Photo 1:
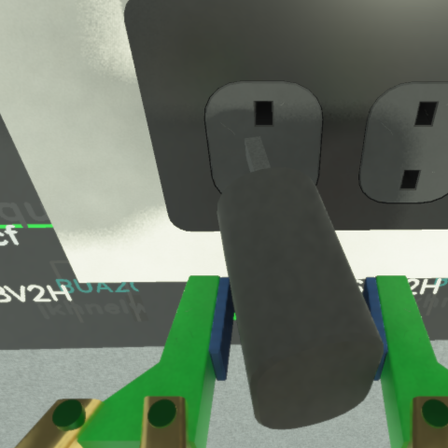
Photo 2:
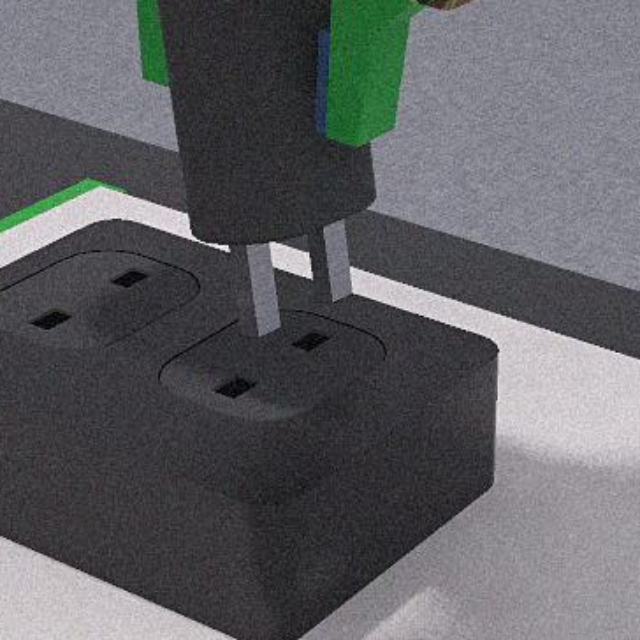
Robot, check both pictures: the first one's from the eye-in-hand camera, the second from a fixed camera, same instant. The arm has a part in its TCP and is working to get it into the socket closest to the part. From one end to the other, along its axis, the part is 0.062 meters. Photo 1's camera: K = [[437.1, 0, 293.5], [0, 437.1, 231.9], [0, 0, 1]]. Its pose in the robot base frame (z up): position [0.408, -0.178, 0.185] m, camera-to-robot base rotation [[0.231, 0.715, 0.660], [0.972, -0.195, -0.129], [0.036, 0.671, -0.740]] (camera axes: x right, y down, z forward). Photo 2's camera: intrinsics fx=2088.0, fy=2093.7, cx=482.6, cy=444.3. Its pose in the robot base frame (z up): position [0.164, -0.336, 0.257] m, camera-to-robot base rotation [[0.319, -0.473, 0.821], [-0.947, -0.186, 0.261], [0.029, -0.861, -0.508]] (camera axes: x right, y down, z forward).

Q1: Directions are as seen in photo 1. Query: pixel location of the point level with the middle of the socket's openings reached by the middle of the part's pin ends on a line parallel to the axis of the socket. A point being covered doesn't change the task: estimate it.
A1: (255, 161)
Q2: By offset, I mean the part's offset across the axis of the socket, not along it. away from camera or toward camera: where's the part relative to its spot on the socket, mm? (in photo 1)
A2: away from camera, 4 mm
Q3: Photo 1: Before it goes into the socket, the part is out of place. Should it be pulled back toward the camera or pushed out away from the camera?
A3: Pulled back
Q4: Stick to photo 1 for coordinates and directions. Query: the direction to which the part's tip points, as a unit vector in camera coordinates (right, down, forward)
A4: [-0.25, -0.72, 0.65]
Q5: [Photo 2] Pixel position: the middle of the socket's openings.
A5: (273, 362)
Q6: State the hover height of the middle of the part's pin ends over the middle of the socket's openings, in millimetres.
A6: 9
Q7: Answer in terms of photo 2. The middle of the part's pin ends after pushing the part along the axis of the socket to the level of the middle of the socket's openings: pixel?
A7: (299, 358)
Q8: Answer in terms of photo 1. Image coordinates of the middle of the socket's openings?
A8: (264, 149)
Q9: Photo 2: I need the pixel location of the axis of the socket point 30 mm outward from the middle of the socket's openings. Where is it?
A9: (270, 211)
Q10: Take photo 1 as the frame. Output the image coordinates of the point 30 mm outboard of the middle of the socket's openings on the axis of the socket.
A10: (263, 216)
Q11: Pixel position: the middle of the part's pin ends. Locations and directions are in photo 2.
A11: (298, 316)
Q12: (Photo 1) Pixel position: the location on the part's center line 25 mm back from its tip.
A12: (274, 245)
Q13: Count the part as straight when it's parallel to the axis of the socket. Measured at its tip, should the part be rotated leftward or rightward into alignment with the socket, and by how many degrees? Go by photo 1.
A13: Rightward, 13°
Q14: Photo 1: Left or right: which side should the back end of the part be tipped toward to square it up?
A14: Left
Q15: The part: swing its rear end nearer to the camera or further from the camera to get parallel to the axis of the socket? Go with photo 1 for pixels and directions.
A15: Nearer
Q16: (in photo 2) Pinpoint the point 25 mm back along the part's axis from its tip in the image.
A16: (280, 180)
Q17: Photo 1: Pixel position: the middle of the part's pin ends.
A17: (255, 178)
